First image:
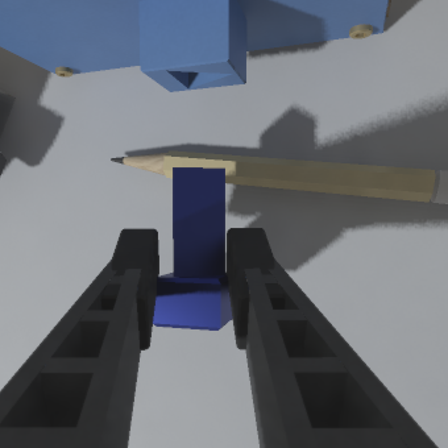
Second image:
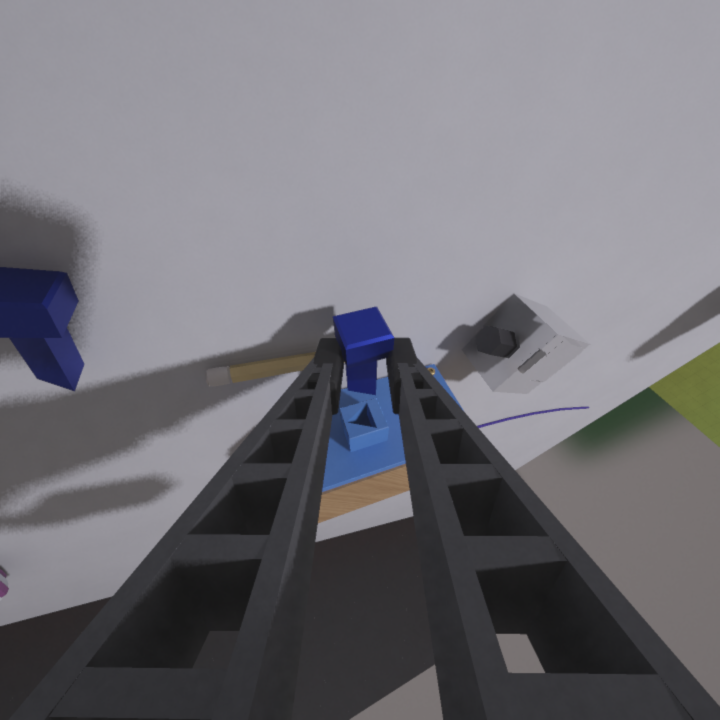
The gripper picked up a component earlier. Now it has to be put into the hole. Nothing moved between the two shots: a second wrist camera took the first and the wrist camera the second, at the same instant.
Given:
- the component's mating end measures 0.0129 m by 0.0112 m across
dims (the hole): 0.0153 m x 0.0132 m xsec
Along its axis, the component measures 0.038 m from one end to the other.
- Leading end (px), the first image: (195, 169)
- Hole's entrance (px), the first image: (195, 78)
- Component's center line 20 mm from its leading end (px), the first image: (196, 250)
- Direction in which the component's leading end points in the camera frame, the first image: [-0.01, -1.00, -0.08]
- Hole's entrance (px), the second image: (363, 417)
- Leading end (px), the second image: (363, 386)
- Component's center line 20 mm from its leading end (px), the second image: (362, 357)
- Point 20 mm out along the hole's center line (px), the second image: (363, 395)
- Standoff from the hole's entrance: 20.4 mm
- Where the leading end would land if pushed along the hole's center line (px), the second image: (363, 409)
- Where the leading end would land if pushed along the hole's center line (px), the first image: (195, 84)
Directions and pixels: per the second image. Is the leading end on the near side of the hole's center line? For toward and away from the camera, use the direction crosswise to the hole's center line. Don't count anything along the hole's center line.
No
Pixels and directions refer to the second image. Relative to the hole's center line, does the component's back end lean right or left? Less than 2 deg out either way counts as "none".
none
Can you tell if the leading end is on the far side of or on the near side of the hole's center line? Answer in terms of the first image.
Far side
